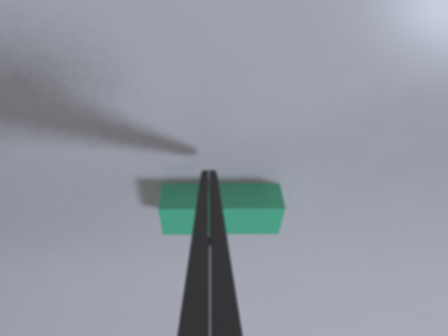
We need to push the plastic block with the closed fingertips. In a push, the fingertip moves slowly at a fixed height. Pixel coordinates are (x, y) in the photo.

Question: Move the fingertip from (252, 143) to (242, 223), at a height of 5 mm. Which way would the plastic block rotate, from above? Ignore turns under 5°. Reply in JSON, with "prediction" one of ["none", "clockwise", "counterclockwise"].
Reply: {"prediction": "clockwise"}
